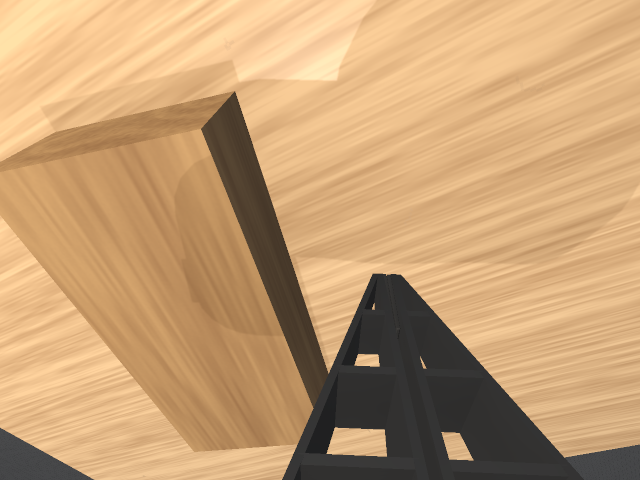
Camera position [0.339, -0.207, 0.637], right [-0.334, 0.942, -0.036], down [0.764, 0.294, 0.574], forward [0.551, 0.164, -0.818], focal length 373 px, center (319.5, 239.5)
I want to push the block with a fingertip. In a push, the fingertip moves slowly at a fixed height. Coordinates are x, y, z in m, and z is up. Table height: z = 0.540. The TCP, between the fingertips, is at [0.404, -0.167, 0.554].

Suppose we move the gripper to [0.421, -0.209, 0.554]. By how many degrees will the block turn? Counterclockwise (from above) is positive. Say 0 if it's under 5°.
6

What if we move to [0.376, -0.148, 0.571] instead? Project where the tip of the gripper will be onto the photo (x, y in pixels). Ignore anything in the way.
[523, 274]

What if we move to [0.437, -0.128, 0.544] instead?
[437, 357]

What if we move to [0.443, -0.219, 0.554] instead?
[190, 325]

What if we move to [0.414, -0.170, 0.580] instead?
[367, 380]
